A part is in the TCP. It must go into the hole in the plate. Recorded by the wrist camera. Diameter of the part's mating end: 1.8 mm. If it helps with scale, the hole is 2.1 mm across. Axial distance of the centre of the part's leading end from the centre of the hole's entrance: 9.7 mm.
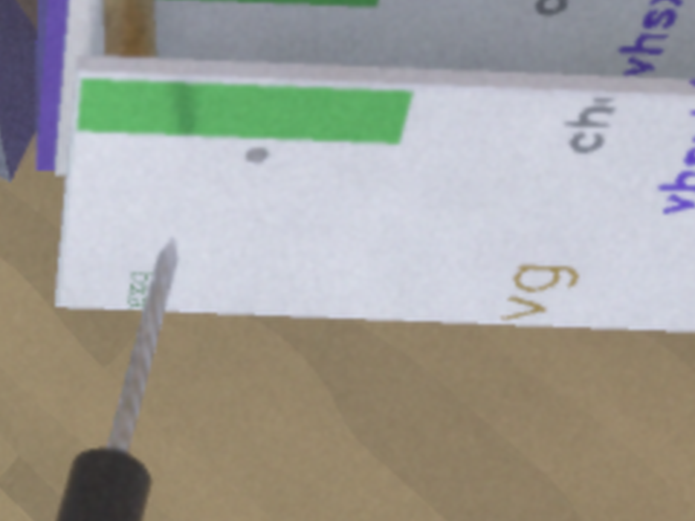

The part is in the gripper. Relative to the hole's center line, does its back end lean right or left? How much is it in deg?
left, 11.7°

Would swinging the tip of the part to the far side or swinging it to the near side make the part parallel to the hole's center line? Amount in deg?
near side, 7.1°

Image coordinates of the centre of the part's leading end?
[172, 238]

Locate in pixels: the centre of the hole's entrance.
[257, 156]

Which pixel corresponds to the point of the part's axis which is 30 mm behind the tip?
[107, 488]

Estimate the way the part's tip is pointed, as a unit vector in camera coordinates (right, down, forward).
[0.24, -0.65, 0.72]

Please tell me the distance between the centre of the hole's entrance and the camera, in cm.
18.4 cm

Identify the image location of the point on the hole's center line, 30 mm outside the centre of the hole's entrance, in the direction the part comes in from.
[282, 416]

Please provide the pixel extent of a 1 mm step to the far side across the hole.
7.5

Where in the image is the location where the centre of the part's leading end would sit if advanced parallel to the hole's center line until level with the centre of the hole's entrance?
[168, 160]
